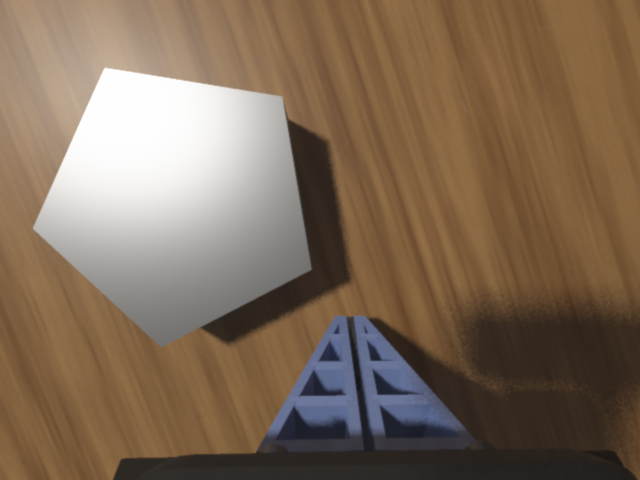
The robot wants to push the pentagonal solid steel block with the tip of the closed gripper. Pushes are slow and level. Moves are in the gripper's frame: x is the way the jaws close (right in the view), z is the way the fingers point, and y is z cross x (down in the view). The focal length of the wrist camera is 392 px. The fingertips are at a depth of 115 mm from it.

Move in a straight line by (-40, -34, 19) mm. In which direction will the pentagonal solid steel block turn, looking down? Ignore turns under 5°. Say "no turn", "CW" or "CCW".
CCW
